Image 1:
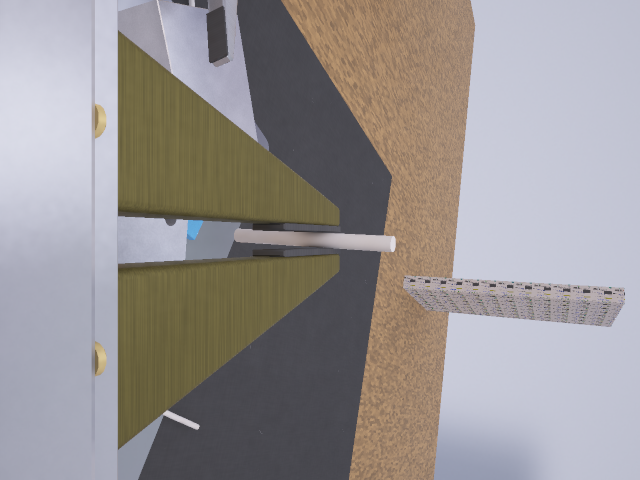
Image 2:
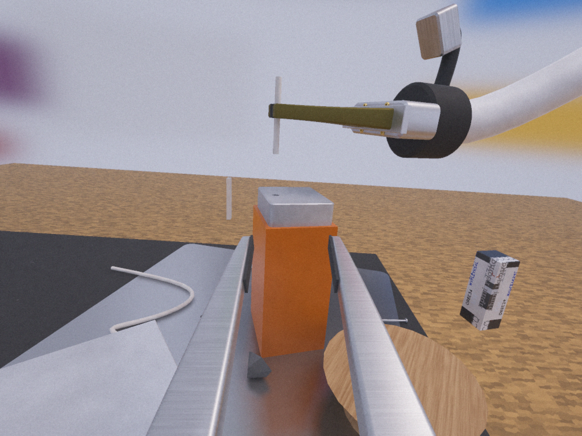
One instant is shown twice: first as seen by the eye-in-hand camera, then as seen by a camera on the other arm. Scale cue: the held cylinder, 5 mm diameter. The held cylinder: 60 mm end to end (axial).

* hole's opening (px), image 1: (170, 218)
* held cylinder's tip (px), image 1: (238, 235)
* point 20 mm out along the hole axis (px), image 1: (208, 218)
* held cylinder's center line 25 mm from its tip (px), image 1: (296, 238)
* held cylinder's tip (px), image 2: (275, 153)
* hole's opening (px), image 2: (275, 195)
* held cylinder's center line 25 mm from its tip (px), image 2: (276, 123)
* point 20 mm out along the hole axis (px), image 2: (276, 171)
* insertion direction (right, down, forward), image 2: [-0.06, 0.95, 0.30]
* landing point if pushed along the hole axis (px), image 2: (273, 193)
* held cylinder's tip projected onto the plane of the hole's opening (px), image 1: (170, 234)

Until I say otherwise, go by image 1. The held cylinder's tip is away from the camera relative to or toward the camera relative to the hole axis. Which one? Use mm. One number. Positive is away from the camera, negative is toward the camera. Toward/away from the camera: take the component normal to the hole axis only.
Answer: -0.4

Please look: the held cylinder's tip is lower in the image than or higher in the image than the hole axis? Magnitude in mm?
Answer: 6.4 mm lower

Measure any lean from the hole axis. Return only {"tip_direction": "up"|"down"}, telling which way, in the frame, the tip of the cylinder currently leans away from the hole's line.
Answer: {"tip_direction": "up"}

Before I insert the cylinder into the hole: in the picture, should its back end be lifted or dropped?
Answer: Lifted
